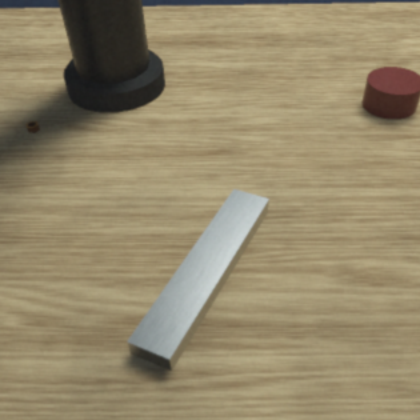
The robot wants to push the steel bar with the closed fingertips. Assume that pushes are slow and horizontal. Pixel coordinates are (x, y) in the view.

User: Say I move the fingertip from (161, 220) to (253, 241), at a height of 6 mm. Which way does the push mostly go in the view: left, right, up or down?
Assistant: right

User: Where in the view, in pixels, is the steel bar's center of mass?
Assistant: (206, 268)

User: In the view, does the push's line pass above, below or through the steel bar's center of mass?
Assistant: Above it

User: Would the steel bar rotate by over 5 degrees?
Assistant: Yes
